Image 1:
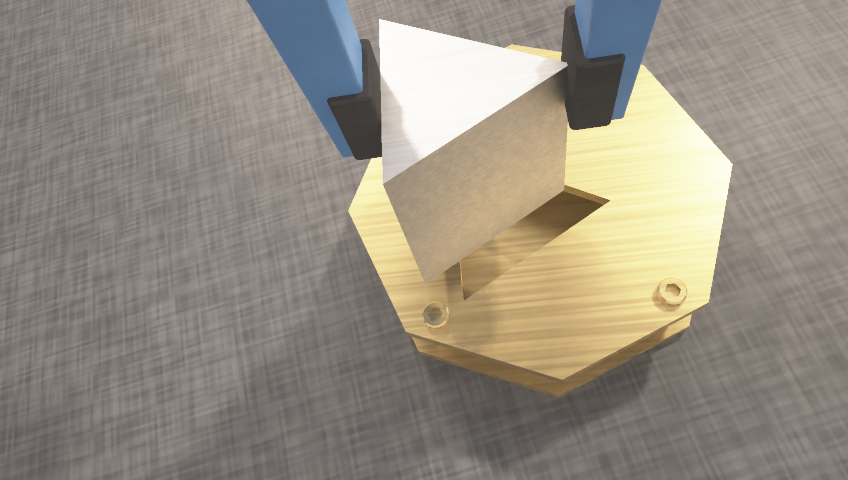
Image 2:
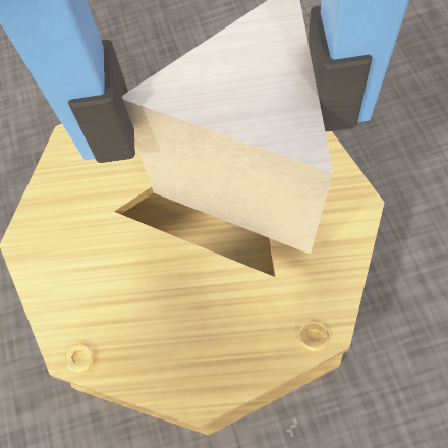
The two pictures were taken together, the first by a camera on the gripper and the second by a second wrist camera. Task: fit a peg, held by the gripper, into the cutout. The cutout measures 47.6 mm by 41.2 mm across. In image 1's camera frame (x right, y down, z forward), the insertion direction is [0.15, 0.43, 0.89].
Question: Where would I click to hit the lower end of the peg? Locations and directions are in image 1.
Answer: (467, 203)
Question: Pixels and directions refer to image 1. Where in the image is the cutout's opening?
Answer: (506, 212)
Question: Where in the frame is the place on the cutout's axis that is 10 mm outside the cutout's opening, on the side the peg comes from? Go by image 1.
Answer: (505, 194)
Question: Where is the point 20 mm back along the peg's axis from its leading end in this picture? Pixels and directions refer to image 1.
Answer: (458, 158)
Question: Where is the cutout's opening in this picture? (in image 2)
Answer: (213, 199)
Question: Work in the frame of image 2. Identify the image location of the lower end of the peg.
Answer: (248, 181)
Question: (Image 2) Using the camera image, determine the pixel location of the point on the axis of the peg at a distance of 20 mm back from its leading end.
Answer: (248, 143)
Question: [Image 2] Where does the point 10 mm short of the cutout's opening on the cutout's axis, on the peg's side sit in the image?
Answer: (210, 182)
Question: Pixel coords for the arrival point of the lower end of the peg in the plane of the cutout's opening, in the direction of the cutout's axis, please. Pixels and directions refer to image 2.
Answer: (249, 195)
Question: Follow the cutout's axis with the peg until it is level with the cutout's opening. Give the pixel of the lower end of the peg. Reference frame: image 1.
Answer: (470, 217)
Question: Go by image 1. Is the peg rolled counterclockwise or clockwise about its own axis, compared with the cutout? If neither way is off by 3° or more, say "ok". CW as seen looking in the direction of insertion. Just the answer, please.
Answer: ok
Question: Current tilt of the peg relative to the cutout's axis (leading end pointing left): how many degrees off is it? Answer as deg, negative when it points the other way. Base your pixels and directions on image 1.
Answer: -1
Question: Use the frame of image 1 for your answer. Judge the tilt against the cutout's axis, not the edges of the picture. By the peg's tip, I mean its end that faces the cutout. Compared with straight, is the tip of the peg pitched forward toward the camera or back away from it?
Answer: The tip is pitched forward toward the camera.
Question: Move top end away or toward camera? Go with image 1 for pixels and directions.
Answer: toward
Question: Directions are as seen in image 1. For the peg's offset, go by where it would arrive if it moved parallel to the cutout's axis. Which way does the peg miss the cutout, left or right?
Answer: left
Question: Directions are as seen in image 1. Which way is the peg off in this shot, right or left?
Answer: It's off to the left.
